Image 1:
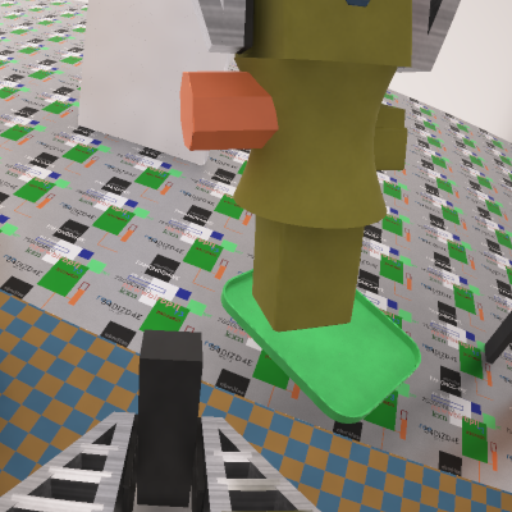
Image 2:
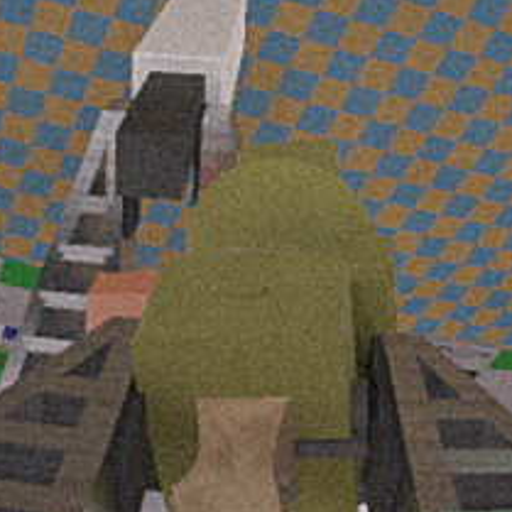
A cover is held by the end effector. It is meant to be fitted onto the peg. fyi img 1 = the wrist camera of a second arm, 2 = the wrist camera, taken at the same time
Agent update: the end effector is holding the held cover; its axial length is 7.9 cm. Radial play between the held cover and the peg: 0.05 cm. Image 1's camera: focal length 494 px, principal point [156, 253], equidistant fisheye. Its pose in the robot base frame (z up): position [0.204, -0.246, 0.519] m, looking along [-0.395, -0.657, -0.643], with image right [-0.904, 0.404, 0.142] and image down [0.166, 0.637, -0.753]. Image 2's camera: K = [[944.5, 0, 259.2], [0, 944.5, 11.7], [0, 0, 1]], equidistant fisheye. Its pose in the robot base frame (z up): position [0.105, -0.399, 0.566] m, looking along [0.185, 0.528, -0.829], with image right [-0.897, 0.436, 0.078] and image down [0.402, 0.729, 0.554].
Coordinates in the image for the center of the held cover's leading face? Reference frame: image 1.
[299, 308]

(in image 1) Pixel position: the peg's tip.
[172, 344]

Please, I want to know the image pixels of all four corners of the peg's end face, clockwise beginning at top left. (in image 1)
[144, 329], [201, 332], [203, 361], [139, 358]

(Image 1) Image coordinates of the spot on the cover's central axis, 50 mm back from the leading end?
[314, 55]

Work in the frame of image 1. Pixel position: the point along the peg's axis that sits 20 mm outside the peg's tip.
[176, 252]

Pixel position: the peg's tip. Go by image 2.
[148, 167]

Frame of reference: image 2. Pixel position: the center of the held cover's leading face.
[293, 185]

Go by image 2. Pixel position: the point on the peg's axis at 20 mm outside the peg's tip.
[130, 211]

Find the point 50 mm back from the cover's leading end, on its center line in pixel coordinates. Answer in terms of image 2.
[264, 364]

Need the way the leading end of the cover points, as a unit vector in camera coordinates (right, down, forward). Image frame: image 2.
[0.10, -0.28, 0.95]

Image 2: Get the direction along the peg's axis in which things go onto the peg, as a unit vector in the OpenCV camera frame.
[0.04, -0.20, 0.98]

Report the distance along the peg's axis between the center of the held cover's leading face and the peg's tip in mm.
8.7 mm

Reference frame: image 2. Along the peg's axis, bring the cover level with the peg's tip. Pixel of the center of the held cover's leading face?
[293, 167]

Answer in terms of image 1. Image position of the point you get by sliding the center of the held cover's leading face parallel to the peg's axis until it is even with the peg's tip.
[293, 345]

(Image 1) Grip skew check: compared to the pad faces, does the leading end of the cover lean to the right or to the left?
right

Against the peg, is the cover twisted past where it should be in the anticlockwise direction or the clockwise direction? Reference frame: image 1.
anticlockwise

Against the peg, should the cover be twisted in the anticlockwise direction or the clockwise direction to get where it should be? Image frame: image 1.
clockwise

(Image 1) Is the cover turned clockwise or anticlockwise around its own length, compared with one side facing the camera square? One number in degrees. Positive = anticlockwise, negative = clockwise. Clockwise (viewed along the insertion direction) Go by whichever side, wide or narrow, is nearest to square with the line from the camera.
23.9

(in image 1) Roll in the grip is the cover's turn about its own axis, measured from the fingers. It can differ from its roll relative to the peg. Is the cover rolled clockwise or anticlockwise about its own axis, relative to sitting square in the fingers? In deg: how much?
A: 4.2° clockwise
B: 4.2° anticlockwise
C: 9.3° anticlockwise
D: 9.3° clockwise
C

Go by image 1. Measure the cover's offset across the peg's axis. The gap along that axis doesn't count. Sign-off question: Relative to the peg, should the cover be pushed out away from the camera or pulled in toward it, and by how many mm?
In toward the camera, 5.4 mm

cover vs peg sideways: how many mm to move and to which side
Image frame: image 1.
25.5 mm, left

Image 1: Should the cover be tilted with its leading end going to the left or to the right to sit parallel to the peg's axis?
left

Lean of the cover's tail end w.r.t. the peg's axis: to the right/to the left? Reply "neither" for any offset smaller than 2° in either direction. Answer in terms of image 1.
left

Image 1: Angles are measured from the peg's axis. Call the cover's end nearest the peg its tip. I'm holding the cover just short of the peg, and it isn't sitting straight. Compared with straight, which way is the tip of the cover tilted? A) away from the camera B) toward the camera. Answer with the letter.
A

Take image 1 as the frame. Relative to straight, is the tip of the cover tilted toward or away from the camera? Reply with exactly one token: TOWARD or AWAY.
AWAY

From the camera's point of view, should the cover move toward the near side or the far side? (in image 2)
Toward the far side.

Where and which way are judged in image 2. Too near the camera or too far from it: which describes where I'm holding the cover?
Too near the camera.
